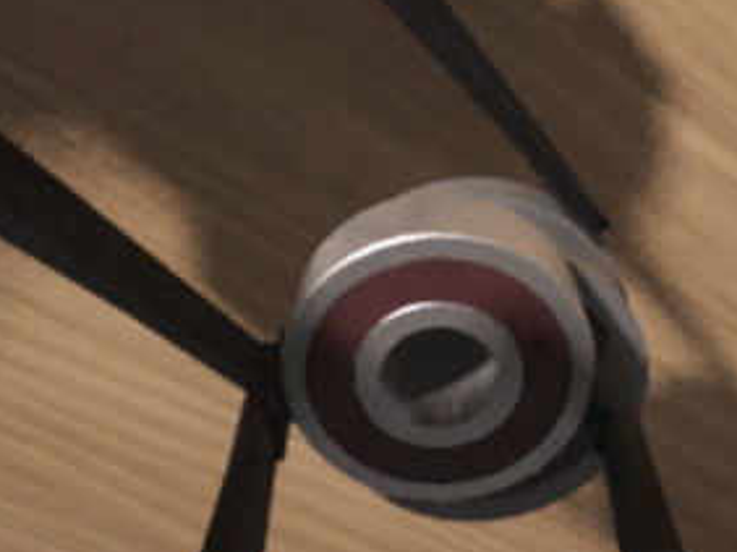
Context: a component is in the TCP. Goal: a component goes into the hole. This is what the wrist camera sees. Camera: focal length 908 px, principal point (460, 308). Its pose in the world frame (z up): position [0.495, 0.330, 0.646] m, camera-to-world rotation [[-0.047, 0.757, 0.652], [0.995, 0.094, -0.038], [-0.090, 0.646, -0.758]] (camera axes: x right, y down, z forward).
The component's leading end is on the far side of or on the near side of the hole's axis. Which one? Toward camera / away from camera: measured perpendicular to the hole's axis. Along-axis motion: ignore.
near side
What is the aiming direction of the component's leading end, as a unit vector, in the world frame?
[0.22, -0.11, -0.97]
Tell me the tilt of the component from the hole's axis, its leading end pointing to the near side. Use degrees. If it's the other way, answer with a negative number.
-2
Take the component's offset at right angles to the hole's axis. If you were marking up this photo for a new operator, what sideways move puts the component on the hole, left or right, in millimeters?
Right, 5 mm
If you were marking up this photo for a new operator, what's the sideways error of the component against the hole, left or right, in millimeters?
Left, 5 mm
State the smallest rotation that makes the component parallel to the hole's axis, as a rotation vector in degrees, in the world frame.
[-6, 0, -1]
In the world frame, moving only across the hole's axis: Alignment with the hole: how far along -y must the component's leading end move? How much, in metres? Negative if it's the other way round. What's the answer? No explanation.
-0.009
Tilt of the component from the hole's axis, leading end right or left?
right
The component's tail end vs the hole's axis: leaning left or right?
left
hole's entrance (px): (491, 397)
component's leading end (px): (438, 327)
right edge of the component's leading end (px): (578, 296)
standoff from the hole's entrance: 0.004 m
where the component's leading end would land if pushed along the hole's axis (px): (434, 313)
